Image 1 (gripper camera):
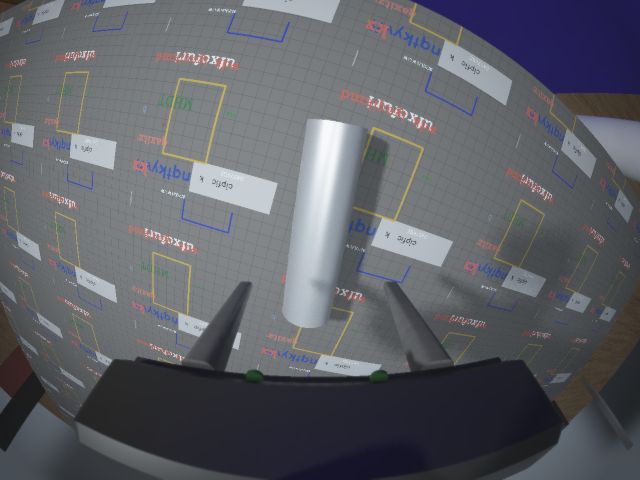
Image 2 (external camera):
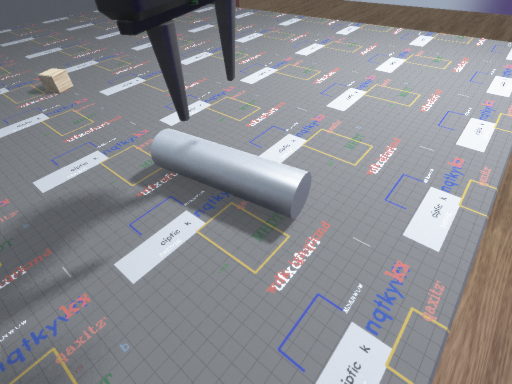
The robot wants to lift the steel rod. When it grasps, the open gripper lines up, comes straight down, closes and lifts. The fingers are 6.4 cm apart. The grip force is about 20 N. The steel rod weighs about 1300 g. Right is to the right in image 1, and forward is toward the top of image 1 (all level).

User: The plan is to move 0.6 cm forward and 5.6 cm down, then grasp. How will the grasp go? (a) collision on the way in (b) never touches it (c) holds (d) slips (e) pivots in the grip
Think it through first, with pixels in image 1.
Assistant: Open fingertips: (271, 233) and (367, 233)
Their height above the table: 2.9 cm
Way in: clear.
The fingers overlap it by 1.0 cm from their tips.
They meet a corner or a slope.
That's too steep for friction to hold.
Answer: d

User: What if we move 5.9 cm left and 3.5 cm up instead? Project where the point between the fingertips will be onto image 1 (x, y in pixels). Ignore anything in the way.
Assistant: (174, 326)

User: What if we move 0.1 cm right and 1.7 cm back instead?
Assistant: (320, 314)

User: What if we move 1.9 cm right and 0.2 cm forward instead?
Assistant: (357, 283)

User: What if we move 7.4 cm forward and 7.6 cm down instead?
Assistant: (318, 128)

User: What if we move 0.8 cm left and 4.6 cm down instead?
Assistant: (305, 247)

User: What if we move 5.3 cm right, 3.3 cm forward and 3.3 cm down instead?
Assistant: (411, 203)

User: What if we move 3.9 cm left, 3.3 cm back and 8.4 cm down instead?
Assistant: (271, 265)

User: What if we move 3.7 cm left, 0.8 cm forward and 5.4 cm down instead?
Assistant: (262, 231)
